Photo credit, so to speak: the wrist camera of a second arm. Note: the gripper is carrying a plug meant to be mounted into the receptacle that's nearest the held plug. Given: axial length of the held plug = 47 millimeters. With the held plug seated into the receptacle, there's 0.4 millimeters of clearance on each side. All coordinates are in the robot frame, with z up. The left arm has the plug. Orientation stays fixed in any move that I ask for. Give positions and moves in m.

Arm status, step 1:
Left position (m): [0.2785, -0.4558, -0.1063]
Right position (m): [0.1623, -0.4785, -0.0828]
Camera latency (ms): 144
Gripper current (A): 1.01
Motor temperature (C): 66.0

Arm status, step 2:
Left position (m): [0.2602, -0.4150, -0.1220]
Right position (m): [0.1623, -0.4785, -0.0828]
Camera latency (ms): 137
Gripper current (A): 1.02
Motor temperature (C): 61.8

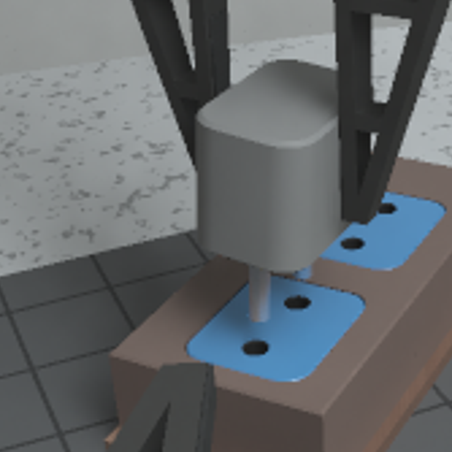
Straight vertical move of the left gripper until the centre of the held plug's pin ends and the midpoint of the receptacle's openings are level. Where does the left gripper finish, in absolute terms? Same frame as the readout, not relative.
[0.2602, -0.4150, -0.1279]
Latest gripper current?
1.02 A
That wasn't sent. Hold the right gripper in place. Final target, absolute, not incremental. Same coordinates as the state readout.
[0.1623, -0.4785, -0.0828]
